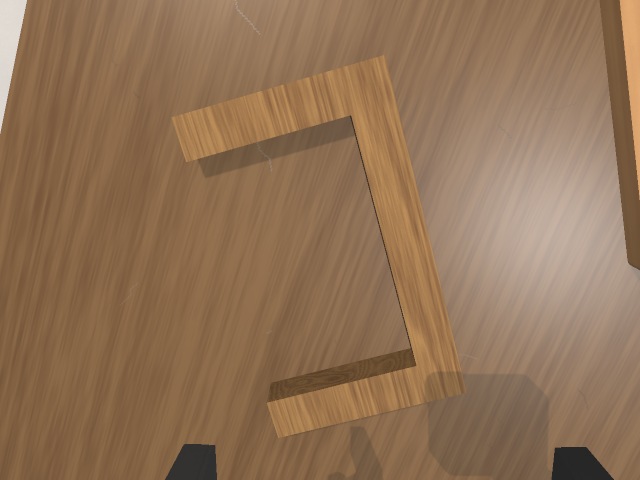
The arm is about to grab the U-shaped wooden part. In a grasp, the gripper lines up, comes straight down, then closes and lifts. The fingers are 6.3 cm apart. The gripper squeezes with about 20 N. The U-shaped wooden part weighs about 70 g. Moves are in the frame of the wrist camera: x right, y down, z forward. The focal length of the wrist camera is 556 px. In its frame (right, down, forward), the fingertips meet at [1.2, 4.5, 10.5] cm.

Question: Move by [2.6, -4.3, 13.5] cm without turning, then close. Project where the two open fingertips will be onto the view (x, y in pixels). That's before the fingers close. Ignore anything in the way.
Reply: [335, 243] and [481, 243]

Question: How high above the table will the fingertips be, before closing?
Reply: 2.4 cm

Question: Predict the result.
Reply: The fingers miss it, and close on air.

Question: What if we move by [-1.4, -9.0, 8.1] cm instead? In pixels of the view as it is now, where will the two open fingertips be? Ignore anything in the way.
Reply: [221, 105] and [409, 104]

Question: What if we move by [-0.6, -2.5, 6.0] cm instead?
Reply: [233, 307] and [446, 307]
